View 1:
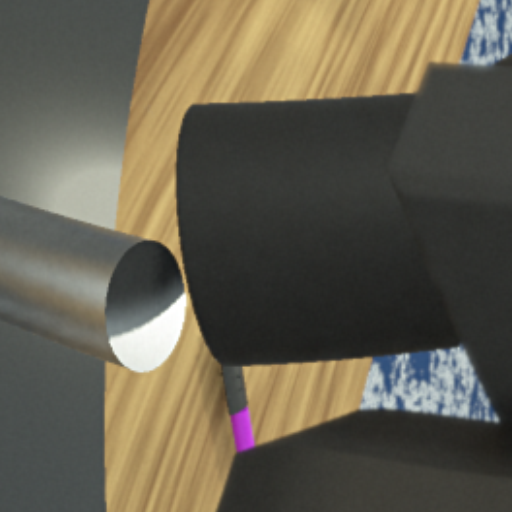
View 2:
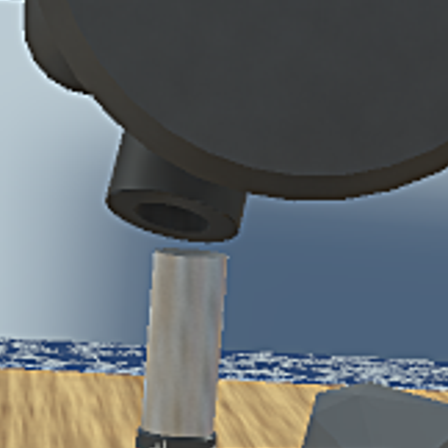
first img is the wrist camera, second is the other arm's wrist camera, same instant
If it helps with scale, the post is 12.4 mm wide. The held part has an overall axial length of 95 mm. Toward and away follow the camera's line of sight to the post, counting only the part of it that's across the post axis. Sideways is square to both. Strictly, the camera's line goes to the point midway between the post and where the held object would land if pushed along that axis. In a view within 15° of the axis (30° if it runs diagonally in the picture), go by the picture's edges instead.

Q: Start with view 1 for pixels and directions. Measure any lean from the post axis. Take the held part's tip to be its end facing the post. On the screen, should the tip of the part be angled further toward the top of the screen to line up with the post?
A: Yes
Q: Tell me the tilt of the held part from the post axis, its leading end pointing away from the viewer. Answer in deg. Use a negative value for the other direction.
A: -20.6
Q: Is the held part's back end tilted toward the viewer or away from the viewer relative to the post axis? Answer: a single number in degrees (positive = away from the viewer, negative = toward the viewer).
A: 20.6
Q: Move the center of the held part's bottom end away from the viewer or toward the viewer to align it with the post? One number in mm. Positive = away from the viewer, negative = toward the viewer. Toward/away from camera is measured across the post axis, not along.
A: -0.5
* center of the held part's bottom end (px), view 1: (206, 235)
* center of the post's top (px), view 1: (147, 306)
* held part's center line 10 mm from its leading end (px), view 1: (314, 230)
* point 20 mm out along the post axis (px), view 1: (345, 353)
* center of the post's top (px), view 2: (191, 253)
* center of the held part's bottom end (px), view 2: (171, 217)
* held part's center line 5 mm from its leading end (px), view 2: (178, 190)
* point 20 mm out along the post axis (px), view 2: (200, 133)
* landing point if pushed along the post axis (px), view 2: (169, 246)
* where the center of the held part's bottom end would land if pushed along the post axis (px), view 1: (162, 225)
